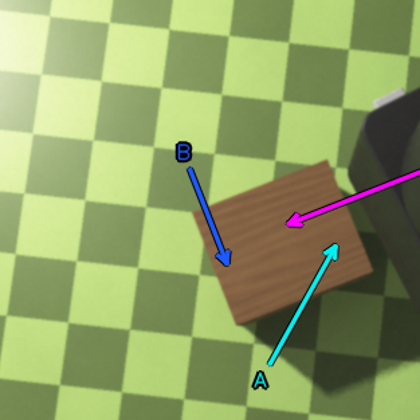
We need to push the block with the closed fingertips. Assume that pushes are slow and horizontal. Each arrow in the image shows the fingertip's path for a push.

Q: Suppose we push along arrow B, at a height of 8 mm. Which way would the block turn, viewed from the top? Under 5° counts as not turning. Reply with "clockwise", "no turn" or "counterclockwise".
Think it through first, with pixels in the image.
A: The push goes from (189, 169) to (226, 263).
In the image, it goes mostly down.
The center of mass is at (282, 246). Projected to the push's height, it's at (283, 250).
The push's line passes left of the center of mass.
Pushing down, left of the center of mass, turns it counterclockwise.
Answer: counterclockwise
